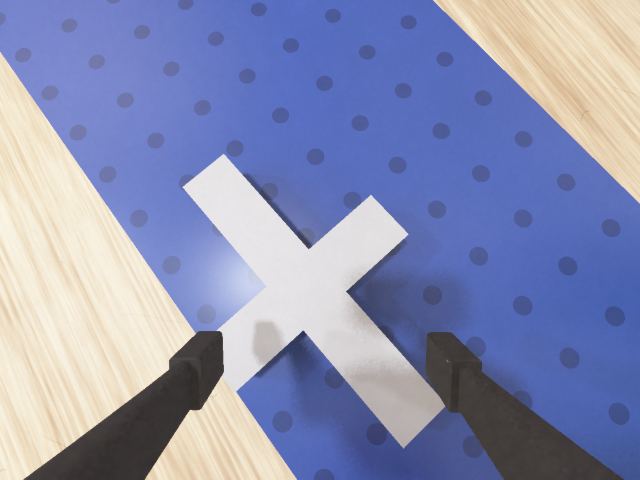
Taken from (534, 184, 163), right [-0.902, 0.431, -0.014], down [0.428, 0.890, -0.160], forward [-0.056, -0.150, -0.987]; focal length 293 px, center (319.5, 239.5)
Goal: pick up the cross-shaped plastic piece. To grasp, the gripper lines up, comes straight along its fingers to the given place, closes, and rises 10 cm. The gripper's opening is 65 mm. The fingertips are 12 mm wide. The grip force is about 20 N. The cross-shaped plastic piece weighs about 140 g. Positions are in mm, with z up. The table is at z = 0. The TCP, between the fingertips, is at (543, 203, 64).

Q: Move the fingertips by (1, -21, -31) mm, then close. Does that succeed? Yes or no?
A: No

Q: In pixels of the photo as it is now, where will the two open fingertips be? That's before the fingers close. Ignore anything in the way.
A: (226, 293) and (375, 293)
